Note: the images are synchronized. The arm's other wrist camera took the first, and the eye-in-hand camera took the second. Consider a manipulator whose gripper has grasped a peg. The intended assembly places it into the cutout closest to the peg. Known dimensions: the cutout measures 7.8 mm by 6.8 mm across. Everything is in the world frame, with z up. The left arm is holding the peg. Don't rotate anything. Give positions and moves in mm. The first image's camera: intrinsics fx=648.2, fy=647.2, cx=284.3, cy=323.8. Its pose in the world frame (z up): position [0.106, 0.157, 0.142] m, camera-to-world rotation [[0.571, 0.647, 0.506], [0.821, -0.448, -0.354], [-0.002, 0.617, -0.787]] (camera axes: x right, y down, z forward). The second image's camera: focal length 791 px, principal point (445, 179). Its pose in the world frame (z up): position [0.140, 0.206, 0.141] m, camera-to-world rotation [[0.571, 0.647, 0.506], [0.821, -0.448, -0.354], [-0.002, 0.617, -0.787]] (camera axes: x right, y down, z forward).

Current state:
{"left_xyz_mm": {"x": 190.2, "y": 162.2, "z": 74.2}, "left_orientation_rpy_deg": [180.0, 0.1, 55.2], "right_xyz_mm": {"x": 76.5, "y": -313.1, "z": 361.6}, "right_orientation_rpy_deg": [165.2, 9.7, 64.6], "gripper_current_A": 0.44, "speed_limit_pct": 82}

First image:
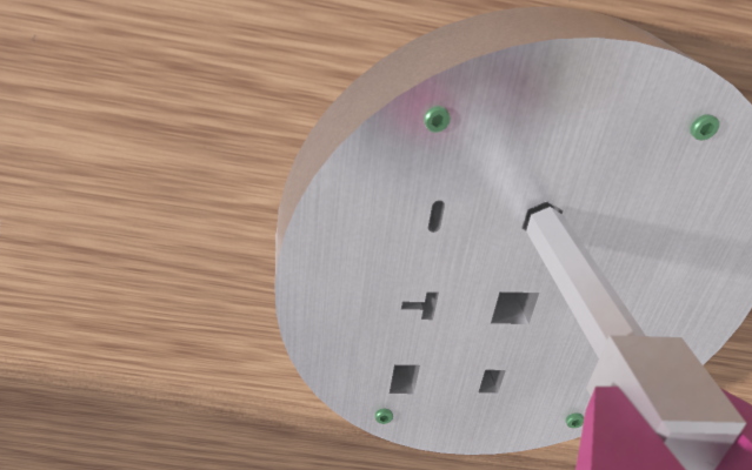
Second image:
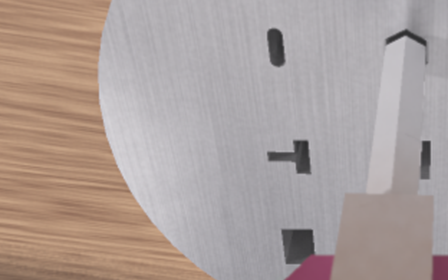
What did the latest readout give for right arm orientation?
[165.2, 9.7, 64.6]

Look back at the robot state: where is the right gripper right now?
{"x": 76.5, "y": -313.1, "z": 361.6}

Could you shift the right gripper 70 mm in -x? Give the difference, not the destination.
{"x": -70.0, "y": 0.0, "z": 0.0}
